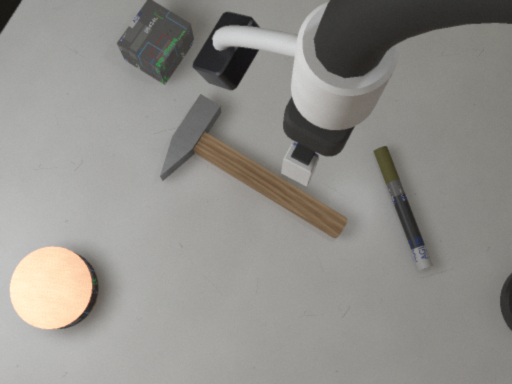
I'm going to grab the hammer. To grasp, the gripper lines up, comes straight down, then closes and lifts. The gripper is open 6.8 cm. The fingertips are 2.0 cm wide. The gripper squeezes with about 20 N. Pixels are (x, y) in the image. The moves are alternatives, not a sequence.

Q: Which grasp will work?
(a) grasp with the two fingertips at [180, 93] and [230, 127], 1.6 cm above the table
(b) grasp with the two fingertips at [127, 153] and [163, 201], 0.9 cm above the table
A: (a)

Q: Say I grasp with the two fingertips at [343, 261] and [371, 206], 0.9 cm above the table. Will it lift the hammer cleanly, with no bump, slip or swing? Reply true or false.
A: false

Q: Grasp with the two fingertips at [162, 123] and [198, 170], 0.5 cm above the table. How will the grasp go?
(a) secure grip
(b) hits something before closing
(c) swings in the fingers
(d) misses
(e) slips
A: a

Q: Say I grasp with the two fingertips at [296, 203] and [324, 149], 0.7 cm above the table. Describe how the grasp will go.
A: A finger hits the hammer on the way in.

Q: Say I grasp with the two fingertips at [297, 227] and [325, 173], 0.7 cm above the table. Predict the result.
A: It swings in the fingers, since they grip too far from its center of mass.

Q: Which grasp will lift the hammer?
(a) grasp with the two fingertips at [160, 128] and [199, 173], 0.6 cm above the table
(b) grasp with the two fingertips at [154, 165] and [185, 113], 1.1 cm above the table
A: (a)

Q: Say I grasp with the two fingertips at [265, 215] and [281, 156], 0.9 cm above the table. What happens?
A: It swings in the fingers, since they grip too far from its center of mass.

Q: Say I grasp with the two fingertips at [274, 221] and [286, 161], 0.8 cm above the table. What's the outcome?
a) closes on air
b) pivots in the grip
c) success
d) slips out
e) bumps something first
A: b
